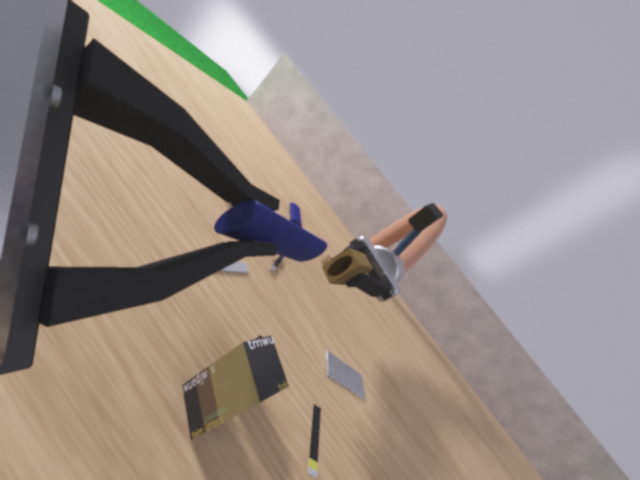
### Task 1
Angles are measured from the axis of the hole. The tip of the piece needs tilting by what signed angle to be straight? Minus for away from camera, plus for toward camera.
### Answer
+2°

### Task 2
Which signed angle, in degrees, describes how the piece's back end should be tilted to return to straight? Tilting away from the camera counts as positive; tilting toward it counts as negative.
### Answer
+2°

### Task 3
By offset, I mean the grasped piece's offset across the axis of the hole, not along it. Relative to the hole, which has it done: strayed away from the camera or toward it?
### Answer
toward

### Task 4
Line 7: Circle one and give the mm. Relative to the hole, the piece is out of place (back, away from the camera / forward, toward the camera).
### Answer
Forward, toward the camera, 6.5 mm

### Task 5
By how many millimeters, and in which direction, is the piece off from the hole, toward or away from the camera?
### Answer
6.5 mm toward the camera

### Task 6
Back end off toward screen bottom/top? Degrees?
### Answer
Toward screen top, 5°

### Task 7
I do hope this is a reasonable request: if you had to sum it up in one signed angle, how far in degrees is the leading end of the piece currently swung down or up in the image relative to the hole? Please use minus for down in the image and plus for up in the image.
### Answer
-5°

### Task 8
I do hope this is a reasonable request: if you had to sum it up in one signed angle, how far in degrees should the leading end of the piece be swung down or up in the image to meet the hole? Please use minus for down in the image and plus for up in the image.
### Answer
+5°

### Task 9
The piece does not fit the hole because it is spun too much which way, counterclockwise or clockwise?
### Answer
clockwise

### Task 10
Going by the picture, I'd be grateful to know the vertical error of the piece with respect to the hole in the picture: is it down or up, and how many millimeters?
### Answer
Up, 6.7 mm

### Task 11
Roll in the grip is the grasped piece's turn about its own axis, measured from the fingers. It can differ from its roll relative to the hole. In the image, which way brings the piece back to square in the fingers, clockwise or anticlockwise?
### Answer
clockwise

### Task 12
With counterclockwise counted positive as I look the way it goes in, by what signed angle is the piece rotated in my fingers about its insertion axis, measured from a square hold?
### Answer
18°
